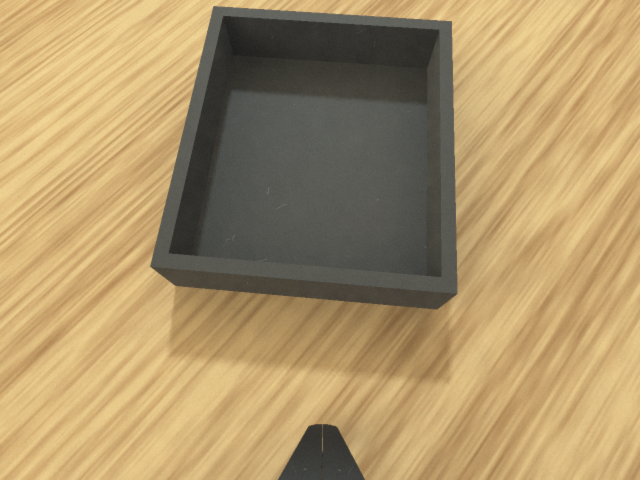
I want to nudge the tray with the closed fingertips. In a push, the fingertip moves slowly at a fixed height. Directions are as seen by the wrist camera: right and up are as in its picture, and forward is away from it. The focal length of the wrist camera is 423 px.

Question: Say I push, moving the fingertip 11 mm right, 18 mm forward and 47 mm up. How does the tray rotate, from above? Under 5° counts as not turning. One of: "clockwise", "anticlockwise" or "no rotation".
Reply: anticlockwise
